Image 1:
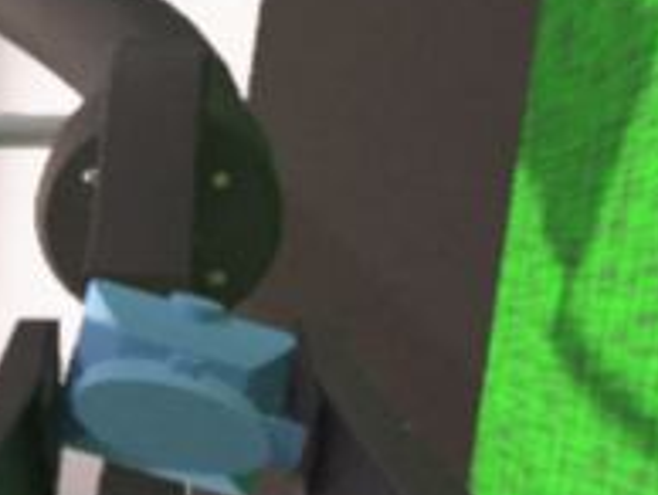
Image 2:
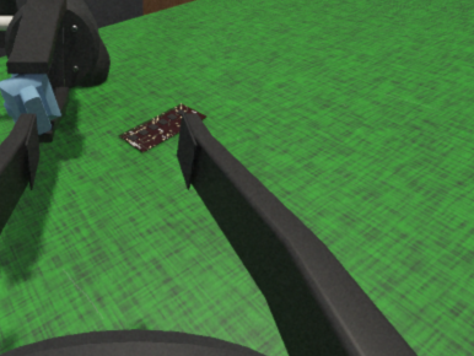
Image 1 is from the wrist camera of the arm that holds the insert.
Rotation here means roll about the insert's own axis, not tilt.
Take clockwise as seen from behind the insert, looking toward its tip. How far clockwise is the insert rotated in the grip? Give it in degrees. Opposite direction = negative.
+16
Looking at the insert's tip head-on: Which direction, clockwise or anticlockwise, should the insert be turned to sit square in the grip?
Clockwise
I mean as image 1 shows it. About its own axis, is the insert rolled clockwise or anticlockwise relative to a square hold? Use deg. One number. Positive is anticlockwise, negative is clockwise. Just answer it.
-16
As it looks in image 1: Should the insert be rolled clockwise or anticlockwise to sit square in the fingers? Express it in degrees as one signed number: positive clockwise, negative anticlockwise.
-16
